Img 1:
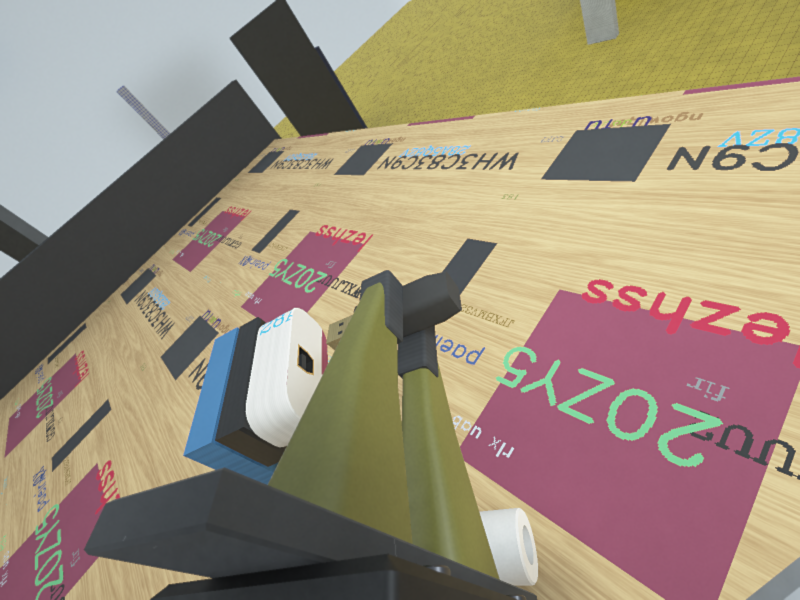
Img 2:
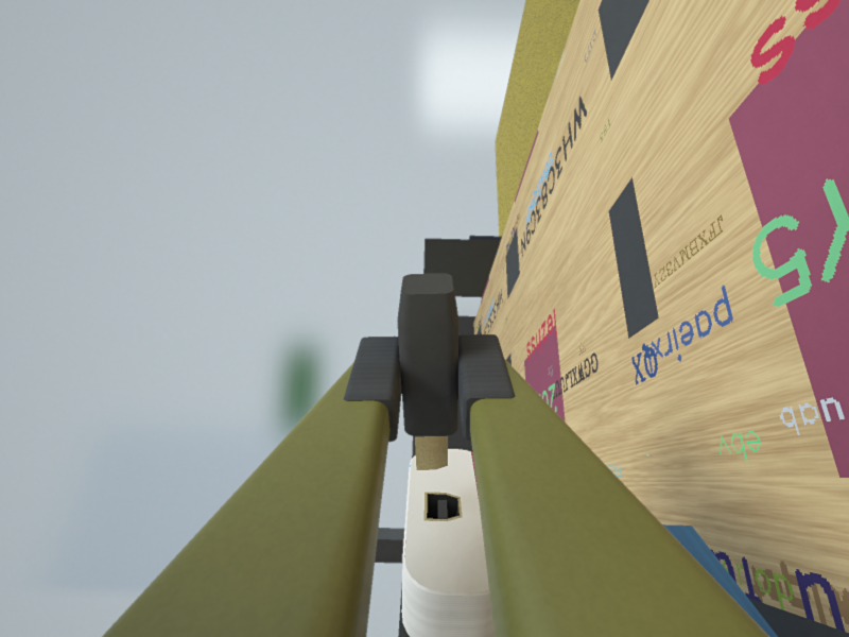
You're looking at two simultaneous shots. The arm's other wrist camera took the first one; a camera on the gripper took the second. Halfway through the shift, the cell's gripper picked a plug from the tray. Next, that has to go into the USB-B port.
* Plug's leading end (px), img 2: (432, 457)
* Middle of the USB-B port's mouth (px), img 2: (442, 506)
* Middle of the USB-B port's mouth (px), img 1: (305, 361)
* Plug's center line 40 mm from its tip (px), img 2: (427, 306)
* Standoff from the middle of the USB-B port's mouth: 14.1 mm

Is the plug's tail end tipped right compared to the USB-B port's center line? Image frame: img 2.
No

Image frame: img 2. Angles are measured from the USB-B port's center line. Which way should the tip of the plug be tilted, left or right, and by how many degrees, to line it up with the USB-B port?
Left, 3 degrees
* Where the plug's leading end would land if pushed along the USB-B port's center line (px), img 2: (430, 506)
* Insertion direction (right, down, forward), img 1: [-0.87, 0.44, 0.23]
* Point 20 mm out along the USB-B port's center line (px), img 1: (353, 337)
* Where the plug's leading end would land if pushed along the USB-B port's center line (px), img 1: (300, 356)
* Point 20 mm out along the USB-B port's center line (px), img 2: (446, 436)

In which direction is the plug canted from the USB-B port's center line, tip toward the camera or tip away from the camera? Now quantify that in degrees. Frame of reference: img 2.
Away, 10°
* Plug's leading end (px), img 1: (333, 339)
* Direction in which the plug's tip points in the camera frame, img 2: [0.03, 0.89, 0.45]

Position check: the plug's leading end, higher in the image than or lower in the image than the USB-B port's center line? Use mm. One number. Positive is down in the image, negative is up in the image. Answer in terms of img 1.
-2.2

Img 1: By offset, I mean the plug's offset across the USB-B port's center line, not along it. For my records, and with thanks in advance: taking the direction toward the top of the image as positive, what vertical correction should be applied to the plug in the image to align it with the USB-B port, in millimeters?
-2.2 mm
